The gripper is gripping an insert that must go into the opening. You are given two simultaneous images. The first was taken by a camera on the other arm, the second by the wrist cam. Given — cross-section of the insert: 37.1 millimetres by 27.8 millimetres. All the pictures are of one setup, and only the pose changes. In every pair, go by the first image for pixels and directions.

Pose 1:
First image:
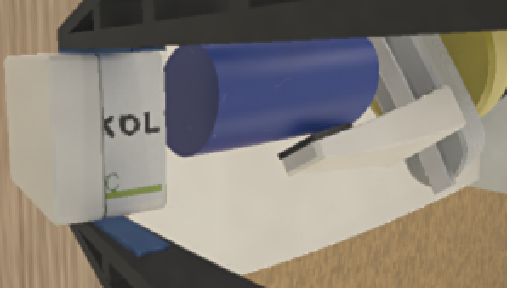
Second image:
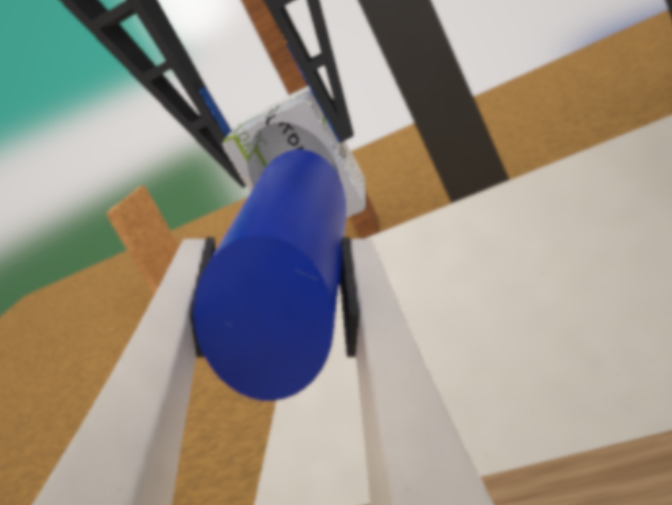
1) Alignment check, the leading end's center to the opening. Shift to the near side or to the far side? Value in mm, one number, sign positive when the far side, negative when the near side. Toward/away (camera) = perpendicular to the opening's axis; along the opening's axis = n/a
-4.0
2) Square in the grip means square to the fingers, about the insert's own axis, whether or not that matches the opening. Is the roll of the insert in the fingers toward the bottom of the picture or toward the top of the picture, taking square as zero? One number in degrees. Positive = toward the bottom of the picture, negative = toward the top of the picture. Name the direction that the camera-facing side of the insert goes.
-2
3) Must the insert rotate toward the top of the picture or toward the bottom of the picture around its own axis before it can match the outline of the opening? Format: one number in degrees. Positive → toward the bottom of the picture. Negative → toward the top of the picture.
+30
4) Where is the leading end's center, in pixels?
[184, 101]
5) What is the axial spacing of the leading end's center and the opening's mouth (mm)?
19.2 mm

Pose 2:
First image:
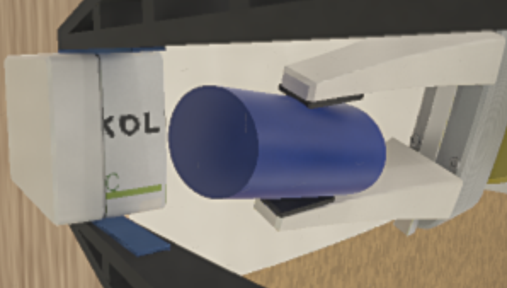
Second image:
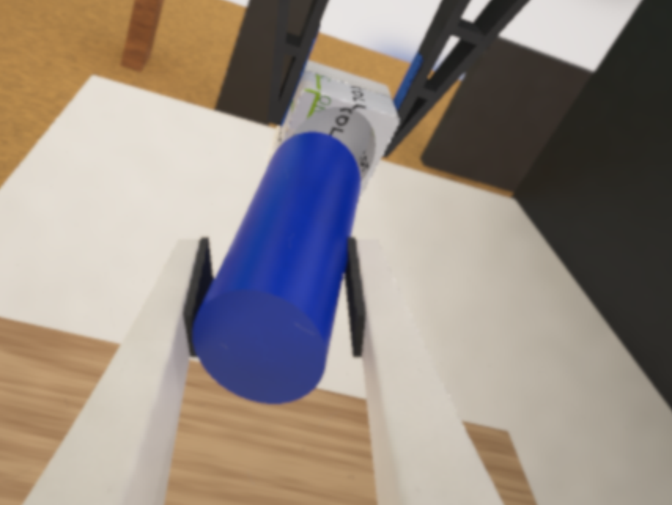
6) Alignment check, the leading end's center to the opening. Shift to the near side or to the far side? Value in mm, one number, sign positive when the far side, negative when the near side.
+1.0
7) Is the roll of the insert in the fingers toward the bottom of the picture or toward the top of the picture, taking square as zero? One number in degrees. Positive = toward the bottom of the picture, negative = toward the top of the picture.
-9
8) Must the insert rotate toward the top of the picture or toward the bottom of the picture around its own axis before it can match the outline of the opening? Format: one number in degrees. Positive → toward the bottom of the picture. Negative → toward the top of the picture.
-10
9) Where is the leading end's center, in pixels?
[208, 141]
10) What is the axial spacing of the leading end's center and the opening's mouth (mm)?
22.0 mm
